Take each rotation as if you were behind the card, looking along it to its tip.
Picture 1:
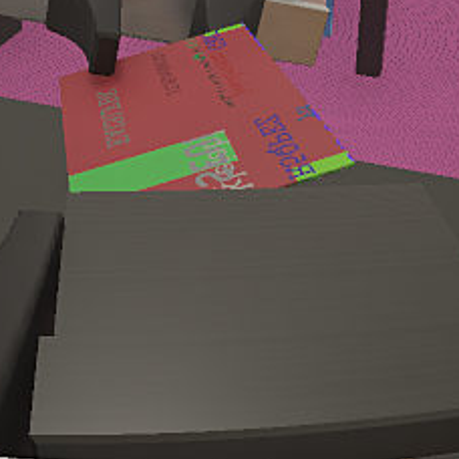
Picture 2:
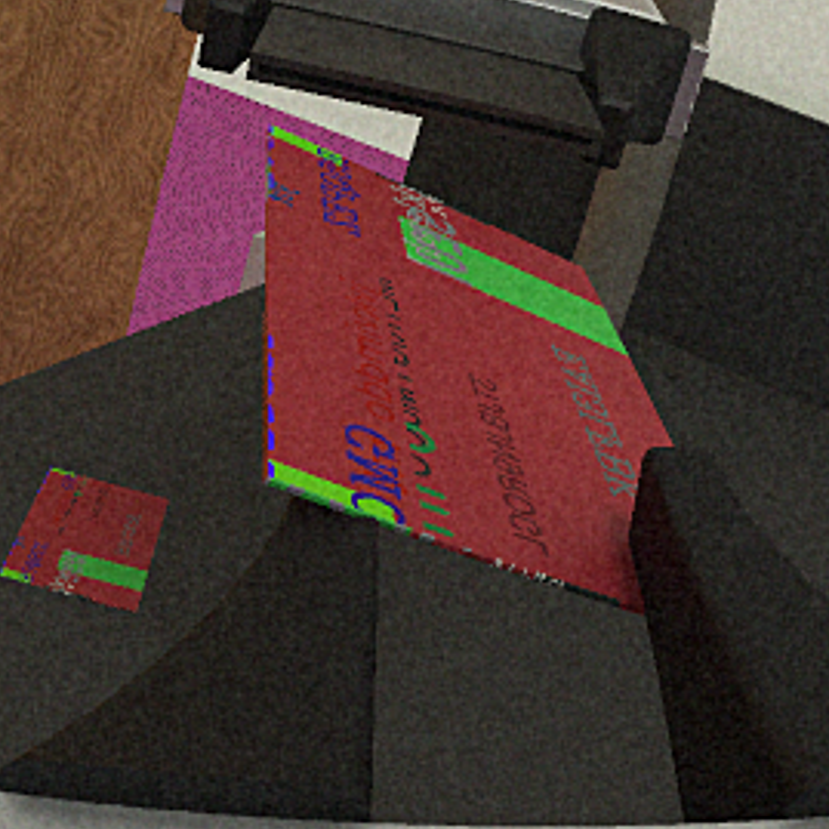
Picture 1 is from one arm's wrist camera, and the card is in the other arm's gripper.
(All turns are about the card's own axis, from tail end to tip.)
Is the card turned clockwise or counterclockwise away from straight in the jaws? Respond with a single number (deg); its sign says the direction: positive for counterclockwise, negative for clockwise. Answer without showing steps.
-25
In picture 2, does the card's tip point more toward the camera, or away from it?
Away
